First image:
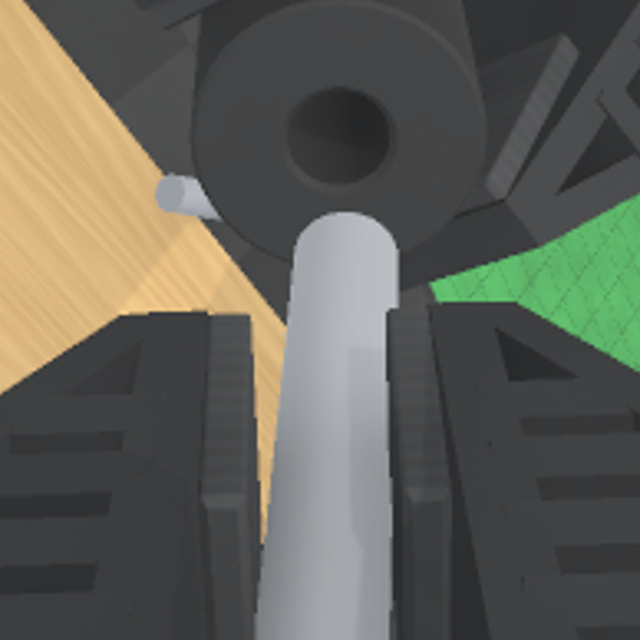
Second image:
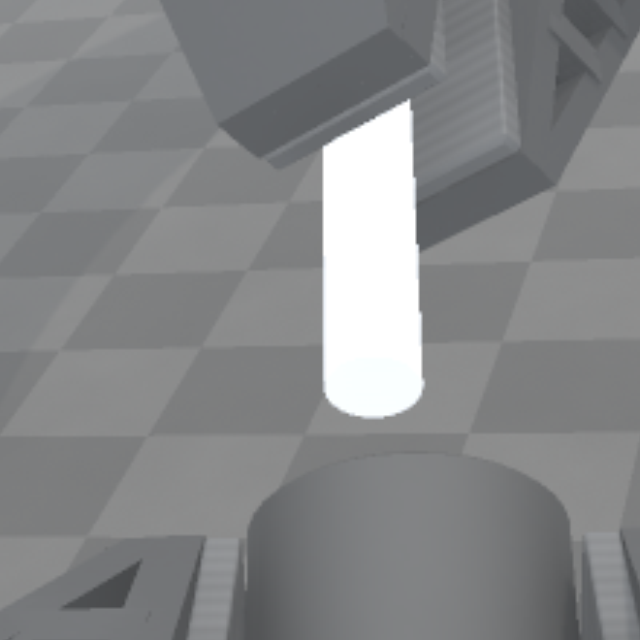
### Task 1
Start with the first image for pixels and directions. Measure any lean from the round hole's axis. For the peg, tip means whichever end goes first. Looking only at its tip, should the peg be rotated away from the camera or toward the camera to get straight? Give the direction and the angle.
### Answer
Away from the camera, 3°
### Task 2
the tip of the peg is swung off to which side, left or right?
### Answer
right
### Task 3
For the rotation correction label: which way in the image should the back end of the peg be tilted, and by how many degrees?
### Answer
Right, 4°
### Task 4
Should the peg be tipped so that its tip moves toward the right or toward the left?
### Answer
Its tip should move toward the left.
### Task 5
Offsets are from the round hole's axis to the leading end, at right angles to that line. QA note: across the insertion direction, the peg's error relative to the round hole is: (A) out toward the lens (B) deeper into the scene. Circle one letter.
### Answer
B
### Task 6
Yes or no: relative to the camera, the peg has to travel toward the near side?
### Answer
Yes
